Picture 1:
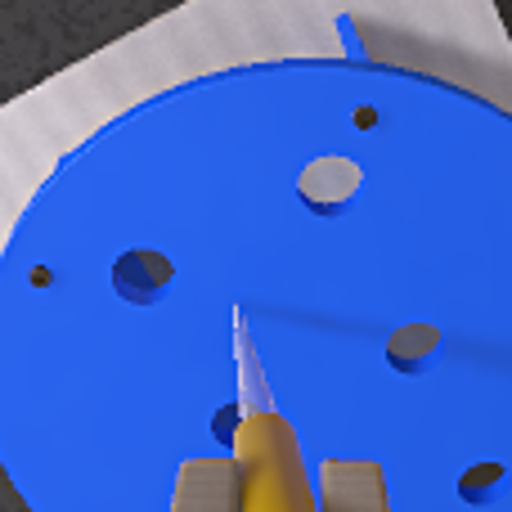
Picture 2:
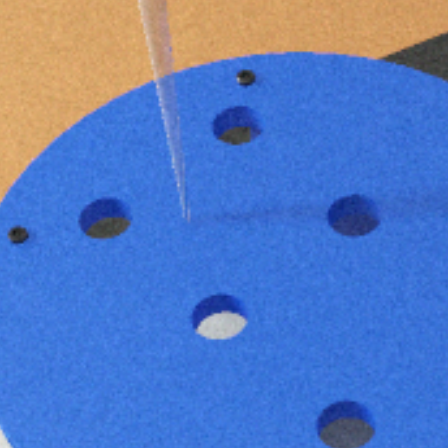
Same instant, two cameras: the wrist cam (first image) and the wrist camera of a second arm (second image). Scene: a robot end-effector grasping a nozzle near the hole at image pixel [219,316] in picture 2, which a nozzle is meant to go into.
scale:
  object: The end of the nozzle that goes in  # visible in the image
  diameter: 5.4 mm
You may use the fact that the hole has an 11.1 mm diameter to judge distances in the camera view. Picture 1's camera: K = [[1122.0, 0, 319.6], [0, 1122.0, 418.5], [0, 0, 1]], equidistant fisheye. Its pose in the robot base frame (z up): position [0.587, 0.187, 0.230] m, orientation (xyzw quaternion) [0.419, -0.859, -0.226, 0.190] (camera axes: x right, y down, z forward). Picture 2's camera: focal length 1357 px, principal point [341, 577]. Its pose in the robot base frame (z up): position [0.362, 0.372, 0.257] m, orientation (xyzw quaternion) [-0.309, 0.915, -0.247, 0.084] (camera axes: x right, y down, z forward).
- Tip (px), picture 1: [236, 305]
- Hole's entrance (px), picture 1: [240, 426]
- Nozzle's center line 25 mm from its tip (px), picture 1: [247, 357]
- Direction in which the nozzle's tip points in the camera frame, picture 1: [-0.14, -0.41, 0.90]
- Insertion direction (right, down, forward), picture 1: [-0.07, -0.58, 0.81]
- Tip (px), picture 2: [187, 219]
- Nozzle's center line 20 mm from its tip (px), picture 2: [173, 131]
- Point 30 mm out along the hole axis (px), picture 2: [196, 207]
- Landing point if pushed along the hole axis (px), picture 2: [187, 220]
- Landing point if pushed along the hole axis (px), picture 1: [236, 304]
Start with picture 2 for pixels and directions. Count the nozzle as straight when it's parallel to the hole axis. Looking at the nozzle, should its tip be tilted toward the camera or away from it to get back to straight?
away
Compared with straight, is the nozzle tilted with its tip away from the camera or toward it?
It's tilted with its tip toward the camera.
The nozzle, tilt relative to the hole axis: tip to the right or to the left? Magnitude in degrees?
2.9° left
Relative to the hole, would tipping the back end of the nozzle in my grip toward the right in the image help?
No
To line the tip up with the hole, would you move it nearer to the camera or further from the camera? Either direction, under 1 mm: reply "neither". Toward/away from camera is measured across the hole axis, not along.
Nearer
